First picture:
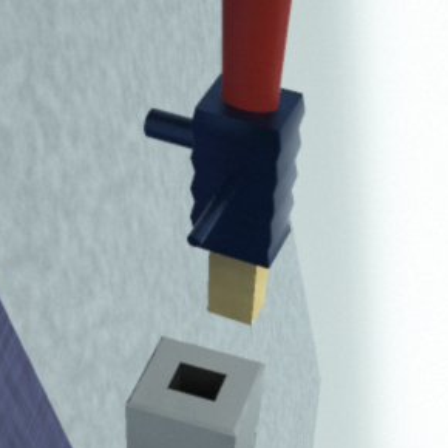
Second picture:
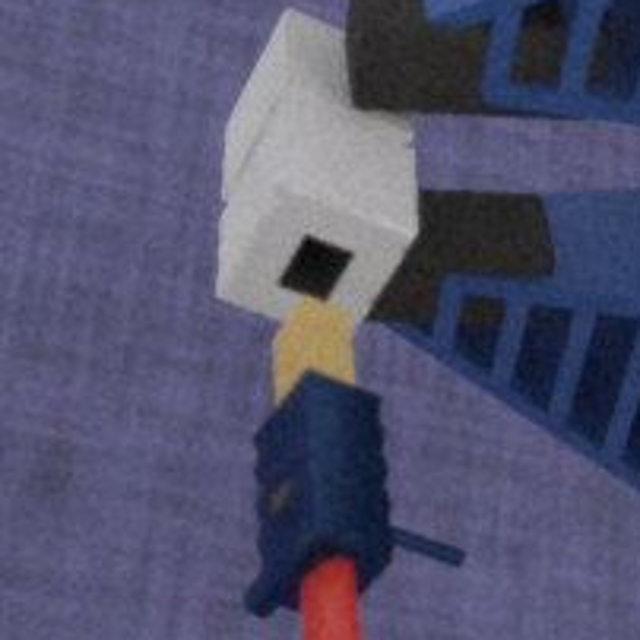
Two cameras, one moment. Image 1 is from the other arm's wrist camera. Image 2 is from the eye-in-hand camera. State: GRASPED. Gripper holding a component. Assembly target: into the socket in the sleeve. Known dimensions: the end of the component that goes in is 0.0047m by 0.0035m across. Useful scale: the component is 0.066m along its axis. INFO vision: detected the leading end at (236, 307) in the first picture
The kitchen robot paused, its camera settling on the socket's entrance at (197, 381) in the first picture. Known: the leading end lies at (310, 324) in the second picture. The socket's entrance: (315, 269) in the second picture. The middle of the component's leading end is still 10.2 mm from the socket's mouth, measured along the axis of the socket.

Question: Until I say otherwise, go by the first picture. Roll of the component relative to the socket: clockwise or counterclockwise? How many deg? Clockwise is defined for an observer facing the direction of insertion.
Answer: Clockwise, 5 deg
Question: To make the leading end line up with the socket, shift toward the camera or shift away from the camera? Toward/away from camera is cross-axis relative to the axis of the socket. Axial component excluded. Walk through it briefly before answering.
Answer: The first picture: leading end at (236, 307), socket at (197, 381)
The second picture: leading end at (310, 324), socket at (315, 269)
Let g be the gap along the axis, d the offset away from the first picture's camera, and s the offset to the right in the first picture
s ≈ 3.4 mm
In the first picture it looks 7.5 mm out along the axis: 0.68 g + 0.74 d - 0.02 s = 7.5
In the second picture it looks -0.3 mm across the axis (right is positive): -0.99 d + 0.16 s = -0.3
Solving: g = 10.2 mm, d = 0.9 mm
=> Toward
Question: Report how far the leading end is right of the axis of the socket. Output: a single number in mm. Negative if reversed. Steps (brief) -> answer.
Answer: Leading end at (236, 307), socket at (197, 381)
Gap along the axis ≈ 10.2 mm
Pushed straight in, it lands at (229, 377)
Its miss has a component of 32.1 px right
Scale that way ≈ 9.39 px/mm
Offset = 32.1 / 9.39 = 3.4 mm
=> 3.4
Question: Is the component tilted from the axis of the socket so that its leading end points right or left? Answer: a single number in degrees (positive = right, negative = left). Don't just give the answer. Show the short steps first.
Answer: Leading end at (236, 307)
30 mm back along its center line: (254, 19)
If it were straight, that would be at (263, 8)
The difference has a component of 7.8 px left
At about 13.65 px/mm, that's 7.8 / 13.65 = 0.6 mm
Its back end leans asin(0.6 / 30) = 1° that way, so its leading end points right
=> 1
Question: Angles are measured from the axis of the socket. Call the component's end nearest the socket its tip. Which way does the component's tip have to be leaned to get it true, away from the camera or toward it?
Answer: Toward
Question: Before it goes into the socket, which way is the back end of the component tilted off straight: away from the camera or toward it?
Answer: The back end is tilted 3° toward the camera.
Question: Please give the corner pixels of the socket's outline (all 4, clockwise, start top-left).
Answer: (180, 361), (227, 374), (215, 401), (167, 388)
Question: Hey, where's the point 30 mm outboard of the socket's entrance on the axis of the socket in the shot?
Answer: (210, 133)
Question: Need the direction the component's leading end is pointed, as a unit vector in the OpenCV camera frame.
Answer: [0.00, 0.62, 0.78]
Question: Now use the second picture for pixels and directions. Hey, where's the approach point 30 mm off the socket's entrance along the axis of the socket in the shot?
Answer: (313, 571)
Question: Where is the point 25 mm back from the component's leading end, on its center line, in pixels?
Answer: (328, 603)
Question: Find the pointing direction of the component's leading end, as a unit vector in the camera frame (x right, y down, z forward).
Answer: [-0.06, -0.81, 0.59]
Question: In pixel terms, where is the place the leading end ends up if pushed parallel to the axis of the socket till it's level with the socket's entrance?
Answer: (311, 231)
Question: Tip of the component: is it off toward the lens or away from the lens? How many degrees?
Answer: Toward the lens, 2°
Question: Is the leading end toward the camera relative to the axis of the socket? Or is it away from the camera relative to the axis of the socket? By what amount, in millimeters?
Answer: Toward, 3.5 mm
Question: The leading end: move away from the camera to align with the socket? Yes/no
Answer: Yes
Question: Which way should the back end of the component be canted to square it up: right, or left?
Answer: It should be canted left.
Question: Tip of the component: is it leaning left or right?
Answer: Left.
